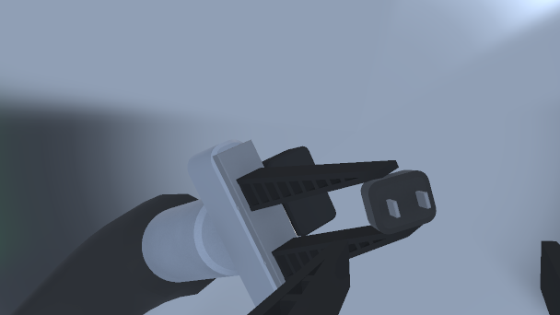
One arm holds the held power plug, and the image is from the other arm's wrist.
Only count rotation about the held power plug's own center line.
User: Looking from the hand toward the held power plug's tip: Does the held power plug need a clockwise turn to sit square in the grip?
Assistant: yes

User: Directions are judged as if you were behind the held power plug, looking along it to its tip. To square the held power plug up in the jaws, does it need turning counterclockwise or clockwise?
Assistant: clockwise
